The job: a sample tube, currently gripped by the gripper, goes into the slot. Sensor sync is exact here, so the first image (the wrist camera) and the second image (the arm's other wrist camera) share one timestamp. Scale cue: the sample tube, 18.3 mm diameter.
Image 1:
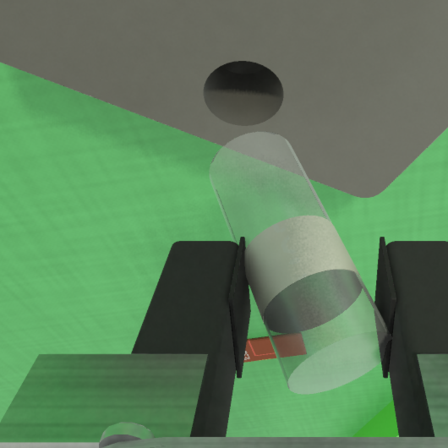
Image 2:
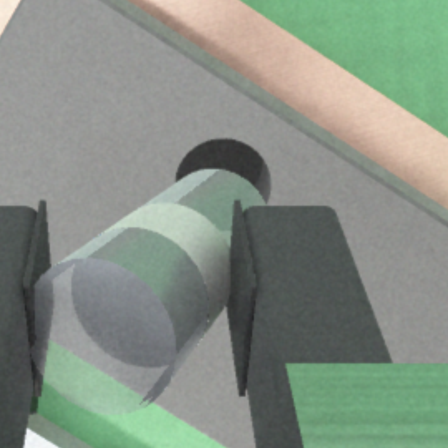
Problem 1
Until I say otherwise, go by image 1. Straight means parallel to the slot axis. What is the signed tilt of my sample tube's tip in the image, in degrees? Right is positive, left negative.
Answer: -17°
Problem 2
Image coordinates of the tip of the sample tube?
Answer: (250, 162)
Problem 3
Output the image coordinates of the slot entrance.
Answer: (243, 95)
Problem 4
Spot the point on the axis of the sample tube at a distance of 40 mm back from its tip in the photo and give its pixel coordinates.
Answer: (322, 322)
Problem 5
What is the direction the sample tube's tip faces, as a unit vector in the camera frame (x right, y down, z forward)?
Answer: [-0.37, -0.73, 0.58]
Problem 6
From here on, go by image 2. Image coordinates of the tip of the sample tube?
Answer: (217, 221)
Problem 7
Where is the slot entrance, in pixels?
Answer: (222, 185)
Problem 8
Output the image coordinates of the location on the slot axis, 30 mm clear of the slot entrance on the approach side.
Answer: (226, 233)
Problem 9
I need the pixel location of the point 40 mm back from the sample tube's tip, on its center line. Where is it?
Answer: (125, 310)
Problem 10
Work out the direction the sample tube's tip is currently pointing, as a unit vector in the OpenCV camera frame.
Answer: [0.37, -0.22, 0.91]
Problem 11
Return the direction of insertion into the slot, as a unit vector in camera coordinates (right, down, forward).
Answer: [0.08, -0.25, 0.97]
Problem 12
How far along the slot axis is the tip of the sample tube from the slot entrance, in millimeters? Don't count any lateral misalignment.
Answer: 23.1 mm
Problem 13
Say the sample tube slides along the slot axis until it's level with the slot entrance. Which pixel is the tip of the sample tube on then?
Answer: (215, 186)
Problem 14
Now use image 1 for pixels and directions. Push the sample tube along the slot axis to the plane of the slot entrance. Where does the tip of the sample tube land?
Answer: (249, 94)
